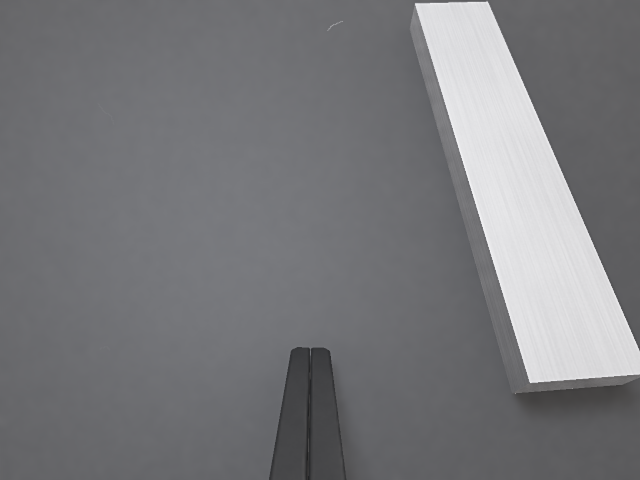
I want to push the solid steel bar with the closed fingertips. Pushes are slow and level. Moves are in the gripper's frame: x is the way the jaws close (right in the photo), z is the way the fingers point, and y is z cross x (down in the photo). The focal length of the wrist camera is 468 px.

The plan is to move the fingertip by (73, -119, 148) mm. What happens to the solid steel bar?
It slides, and turns clockwise by about 15° (seen from above).

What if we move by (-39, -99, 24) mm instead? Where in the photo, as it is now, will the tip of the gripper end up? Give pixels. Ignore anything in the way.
(187, 23)
